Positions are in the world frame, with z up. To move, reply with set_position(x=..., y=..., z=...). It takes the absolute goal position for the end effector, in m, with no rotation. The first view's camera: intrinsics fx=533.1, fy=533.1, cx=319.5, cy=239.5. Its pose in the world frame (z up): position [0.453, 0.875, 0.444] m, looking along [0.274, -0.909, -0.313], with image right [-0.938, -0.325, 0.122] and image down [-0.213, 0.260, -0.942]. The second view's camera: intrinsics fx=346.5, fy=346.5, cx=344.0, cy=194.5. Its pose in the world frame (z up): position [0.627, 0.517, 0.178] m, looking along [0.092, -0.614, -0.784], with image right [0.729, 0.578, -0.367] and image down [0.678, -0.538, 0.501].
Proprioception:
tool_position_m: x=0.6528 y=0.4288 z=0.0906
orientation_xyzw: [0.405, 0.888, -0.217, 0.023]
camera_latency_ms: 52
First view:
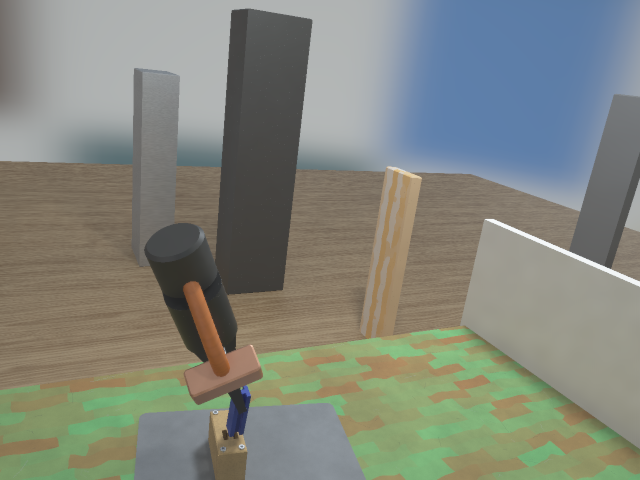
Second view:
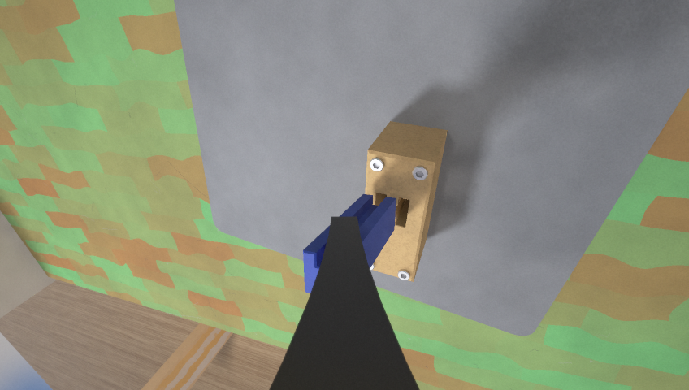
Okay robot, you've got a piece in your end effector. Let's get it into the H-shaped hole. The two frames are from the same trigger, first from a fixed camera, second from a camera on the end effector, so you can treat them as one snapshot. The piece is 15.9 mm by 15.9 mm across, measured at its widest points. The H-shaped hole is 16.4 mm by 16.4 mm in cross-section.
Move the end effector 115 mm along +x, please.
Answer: set_position(x=0.7678, y=0.4288, z=0.0906)
